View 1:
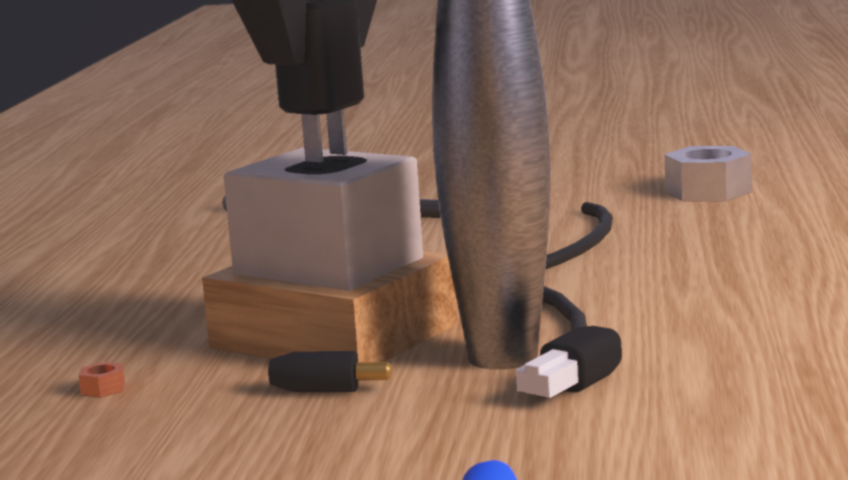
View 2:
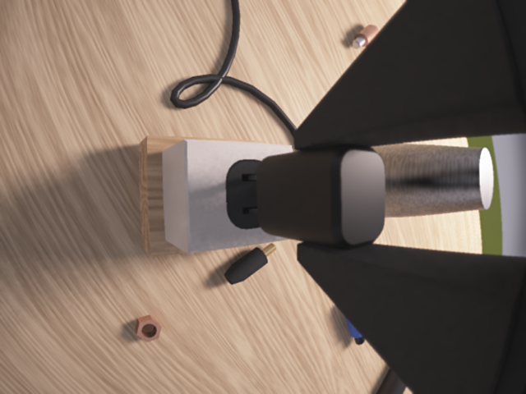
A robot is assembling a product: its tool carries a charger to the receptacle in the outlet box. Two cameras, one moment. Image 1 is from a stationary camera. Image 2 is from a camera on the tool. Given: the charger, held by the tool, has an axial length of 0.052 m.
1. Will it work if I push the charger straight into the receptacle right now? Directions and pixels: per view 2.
Yes. It's lined up and straight, so slide it straight in.
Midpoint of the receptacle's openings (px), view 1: [326, 164]
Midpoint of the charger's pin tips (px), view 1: [326, 158]
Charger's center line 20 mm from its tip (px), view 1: [321, 97]
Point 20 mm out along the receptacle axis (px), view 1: [321, 104]
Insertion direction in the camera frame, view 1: [0.06, 0.96, 0.26]
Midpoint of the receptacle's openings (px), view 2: [251, 194]
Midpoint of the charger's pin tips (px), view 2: [255, 194]
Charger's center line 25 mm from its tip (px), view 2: [296, 195]
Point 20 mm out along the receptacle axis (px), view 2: [281, 194]
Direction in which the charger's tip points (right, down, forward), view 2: [-0.54, -0.02, 0.84]
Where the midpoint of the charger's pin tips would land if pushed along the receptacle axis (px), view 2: [252, 194]
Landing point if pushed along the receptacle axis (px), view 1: [327, 164]

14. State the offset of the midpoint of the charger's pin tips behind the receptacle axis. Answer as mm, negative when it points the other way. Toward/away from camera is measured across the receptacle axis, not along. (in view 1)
-0.3

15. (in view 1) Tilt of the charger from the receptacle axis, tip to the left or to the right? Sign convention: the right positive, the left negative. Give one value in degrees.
0
